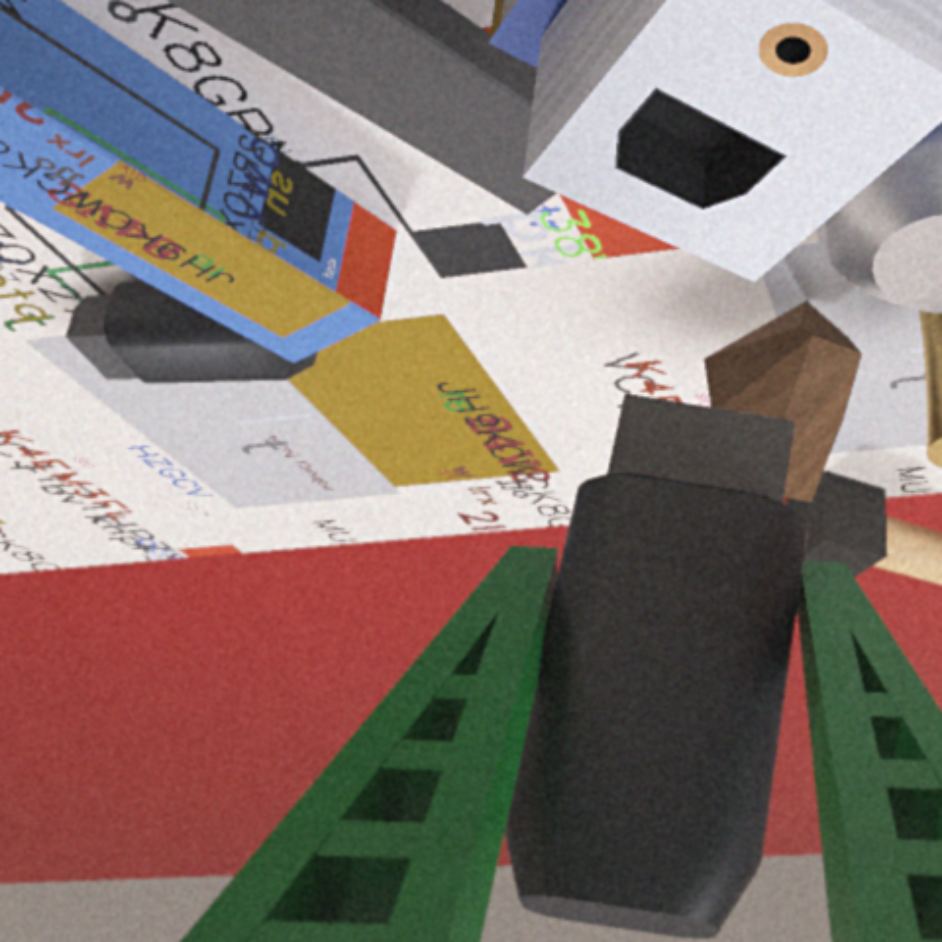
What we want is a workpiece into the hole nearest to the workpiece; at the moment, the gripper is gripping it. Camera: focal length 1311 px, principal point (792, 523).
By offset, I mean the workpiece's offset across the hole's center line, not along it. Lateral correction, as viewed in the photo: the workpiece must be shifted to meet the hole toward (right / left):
Left

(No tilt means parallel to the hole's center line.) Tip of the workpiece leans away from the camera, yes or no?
No

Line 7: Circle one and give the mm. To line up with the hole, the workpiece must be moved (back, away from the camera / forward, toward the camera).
Back, away from the camera, 5.1 mm

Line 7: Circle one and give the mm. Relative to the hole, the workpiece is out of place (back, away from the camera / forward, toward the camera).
Forward, toward the camera, 5.1 mm

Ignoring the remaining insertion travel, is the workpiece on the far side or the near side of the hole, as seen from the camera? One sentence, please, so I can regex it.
It is on the near side.

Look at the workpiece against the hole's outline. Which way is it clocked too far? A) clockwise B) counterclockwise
B

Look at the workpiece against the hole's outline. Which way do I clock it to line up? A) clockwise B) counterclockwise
A

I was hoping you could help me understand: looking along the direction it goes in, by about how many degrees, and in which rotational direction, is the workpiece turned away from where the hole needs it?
31° counterclockwise

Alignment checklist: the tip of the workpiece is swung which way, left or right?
right
